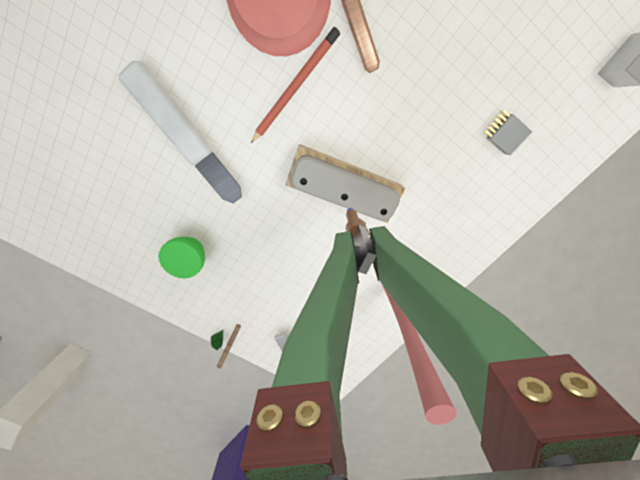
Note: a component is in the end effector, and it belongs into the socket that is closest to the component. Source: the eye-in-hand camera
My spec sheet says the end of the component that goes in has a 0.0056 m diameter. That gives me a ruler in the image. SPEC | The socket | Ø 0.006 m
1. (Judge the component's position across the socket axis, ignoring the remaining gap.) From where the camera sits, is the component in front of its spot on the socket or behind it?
behind

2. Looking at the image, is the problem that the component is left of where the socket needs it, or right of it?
It's right of it.

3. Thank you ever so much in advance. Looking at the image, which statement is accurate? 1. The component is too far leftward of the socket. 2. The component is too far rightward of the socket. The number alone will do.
2

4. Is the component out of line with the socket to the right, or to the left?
right

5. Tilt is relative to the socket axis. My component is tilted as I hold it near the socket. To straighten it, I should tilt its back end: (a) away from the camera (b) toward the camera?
b

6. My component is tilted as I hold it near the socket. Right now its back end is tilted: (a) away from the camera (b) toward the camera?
a

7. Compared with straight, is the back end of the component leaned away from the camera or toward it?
Away from the camera
